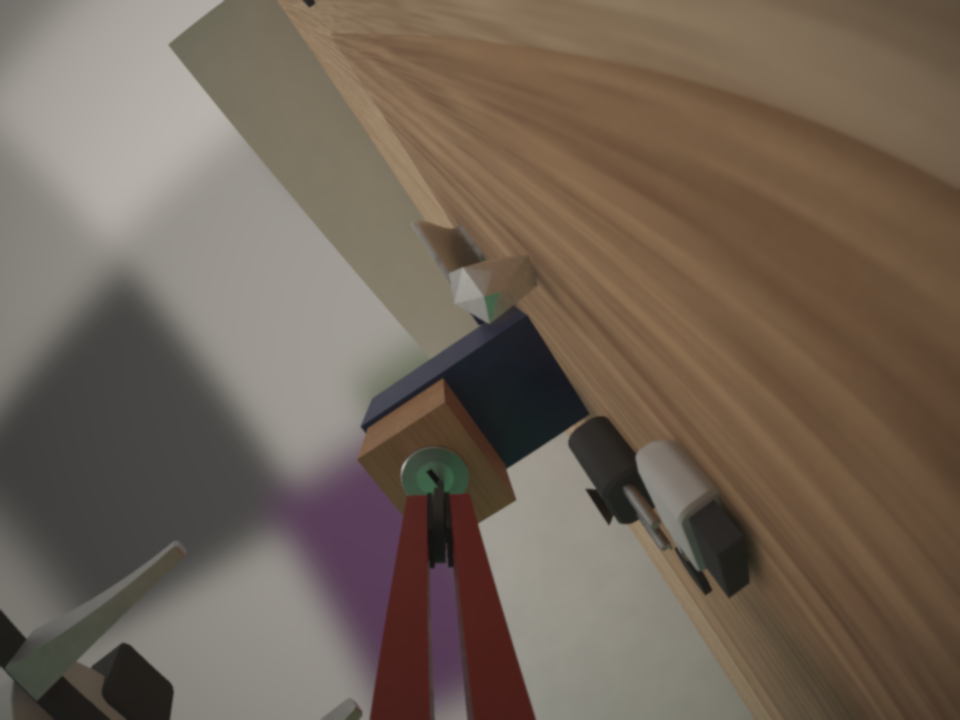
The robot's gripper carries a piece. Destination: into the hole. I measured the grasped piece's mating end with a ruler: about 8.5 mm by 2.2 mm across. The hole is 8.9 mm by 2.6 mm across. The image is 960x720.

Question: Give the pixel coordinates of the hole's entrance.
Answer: [435, 478]

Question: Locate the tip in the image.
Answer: [441, 483]

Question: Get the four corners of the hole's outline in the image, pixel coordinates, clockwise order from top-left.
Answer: [425, 471], [431, 468], [444, 485], [438, 488]

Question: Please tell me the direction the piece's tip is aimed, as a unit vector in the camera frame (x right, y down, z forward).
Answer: [-0.05, -0.07, 1.00]

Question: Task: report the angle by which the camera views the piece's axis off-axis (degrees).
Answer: 19.6°

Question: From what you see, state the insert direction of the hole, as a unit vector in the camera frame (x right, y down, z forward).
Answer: [-0.07, -0.18, 0.98]

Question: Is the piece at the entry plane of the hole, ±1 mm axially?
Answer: Yes

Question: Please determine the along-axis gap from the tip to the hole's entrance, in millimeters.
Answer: 0.3 mm

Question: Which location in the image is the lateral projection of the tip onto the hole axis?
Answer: [435, 478]

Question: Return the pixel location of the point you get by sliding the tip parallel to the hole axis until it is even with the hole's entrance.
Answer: [441, 483]

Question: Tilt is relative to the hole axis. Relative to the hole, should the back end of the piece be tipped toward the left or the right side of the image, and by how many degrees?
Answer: Toward the right side, 1.6 degrees

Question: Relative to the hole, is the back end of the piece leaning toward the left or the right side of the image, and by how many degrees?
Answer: Toward the left side, 1.6 degrees

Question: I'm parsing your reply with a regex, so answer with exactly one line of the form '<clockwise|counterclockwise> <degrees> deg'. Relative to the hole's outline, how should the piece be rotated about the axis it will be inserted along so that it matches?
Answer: counterclockwise 33.2 deg

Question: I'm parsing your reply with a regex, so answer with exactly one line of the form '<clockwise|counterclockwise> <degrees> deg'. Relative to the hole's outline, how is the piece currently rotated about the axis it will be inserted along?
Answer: clockwise 33.2 deg

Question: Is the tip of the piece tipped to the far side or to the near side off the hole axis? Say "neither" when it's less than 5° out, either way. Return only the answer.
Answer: Far side

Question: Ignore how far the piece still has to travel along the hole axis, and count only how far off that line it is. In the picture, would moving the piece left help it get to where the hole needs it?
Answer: Yes

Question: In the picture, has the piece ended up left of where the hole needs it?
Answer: No

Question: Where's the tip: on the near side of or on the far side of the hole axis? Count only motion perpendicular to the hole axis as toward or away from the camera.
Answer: Far side
